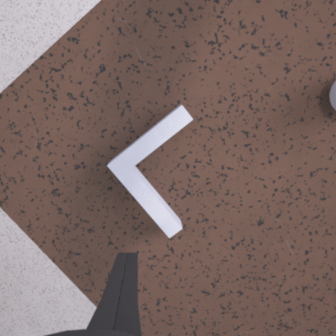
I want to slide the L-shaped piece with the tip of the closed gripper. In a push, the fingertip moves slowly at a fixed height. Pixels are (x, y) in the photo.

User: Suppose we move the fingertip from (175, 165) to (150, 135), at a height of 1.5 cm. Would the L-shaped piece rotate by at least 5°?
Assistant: Yes
